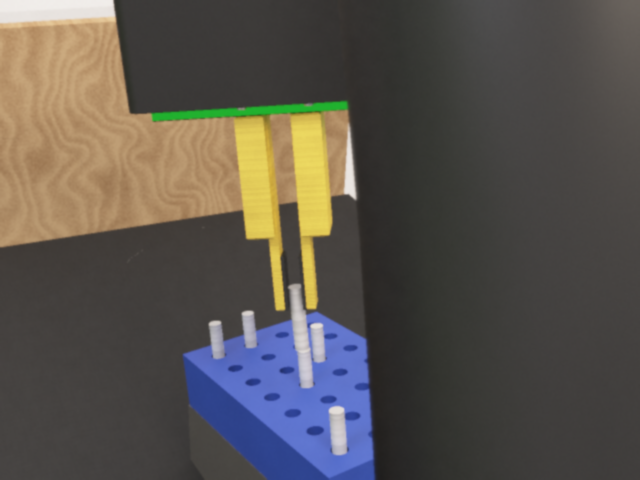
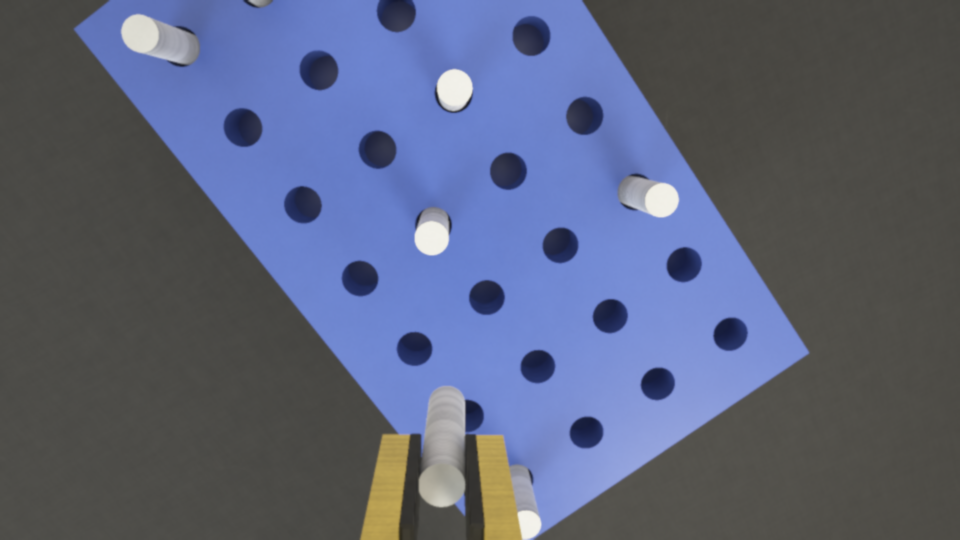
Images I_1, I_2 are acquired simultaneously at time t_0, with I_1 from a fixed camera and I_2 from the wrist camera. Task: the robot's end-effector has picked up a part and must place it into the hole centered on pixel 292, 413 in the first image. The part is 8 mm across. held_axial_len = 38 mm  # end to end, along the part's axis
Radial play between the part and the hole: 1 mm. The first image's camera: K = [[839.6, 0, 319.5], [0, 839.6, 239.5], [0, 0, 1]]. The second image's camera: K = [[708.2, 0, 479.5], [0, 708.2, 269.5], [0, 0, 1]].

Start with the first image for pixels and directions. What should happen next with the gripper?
Shift the part 9.0 mm left and 1.0 mm to the far side. Then push it straight in.
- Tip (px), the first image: [302, 348]
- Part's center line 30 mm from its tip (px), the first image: [296, 299]
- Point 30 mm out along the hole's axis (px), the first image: [288, 366]
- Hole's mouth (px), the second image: [414, 348]
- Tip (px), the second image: [446, 402]
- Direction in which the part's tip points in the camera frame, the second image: [-0.02, -0.19, 0.98]
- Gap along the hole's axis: 41.3 mm
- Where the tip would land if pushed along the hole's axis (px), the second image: [446, 347]
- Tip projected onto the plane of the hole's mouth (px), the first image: [308, 412]
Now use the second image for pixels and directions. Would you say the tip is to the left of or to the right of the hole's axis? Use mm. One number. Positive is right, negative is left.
9.0
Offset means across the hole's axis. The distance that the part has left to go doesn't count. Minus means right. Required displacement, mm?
9.0 mm
